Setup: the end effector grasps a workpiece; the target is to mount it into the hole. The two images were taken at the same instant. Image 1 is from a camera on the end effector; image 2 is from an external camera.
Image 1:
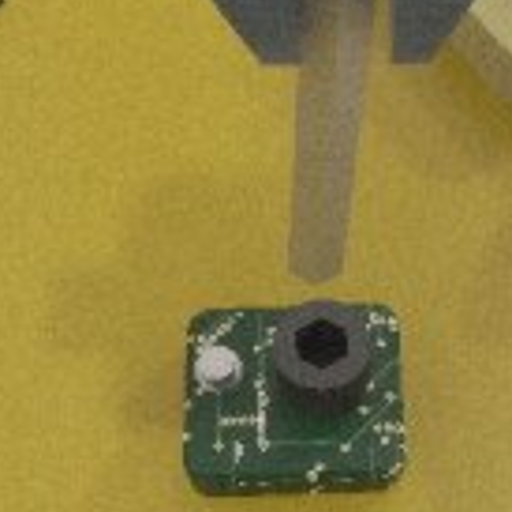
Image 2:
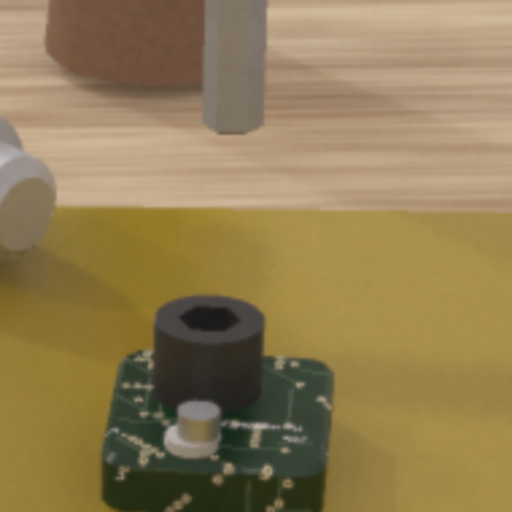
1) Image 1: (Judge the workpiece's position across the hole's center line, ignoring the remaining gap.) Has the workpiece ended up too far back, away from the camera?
No
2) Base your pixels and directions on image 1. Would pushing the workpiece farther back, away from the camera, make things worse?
No
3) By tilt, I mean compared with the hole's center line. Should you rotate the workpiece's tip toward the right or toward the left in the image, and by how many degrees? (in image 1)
Toward the right, 5°
